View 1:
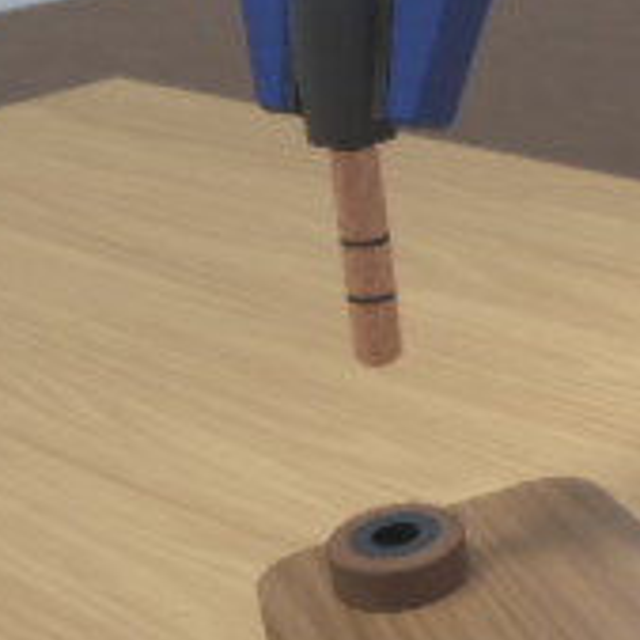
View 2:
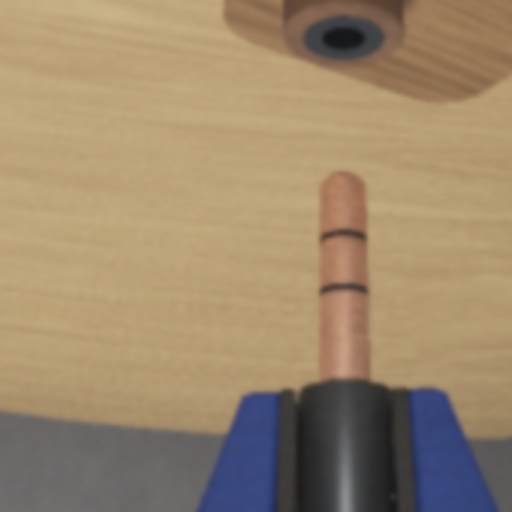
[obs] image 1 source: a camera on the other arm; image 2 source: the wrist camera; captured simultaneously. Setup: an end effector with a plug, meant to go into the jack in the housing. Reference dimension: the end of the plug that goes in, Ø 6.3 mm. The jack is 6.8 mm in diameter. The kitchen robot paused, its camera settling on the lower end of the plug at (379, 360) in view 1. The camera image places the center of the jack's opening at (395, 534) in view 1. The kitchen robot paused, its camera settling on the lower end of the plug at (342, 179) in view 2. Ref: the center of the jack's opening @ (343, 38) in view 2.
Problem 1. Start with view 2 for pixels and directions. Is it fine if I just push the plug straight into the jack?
No. Tilt the plug's tail end 3° away from the camera, pivoting on its tip. Move the plug 3.0 mm away from the camera. Then guide it straight in.

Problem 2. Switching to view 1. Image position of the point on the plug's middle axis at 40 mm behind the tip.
(342, 57)

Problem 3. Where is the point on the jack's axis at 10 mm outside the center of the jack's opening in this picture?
(384, 471)

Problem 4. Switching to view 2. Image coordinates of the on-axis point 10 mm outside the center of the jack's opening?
(344, 95)

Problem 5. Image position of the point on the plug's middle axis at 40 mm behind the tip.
(345, 468)

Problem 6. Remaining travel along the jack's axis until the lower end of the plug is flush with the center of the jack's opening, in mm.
25.0 mm

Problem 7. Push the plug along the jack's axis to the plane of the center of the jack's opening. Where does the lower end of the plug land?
(341, 28)

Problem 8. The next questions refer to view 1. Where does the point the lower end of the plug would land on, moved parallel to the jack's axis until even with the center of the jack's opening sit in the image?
(406, 524)

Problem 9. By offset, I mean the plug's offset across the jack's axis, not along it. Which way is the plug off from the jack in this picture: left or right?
right

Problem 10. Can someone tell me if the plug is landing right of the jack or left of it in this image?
It's landing right of it.
